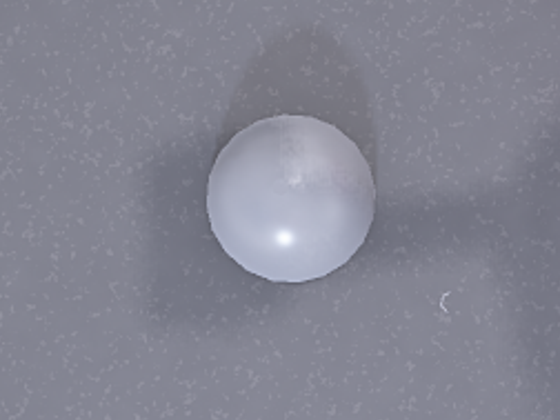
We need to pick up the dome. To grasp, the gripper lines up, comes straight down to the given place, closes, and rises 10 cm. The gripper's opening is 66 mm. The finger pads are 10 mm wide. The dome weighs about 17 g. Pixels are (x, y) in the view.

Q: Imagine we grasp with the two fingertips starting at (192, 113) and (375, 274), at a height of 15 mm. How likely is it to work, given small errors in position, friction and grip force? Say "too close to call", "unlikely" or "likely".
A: too close to call
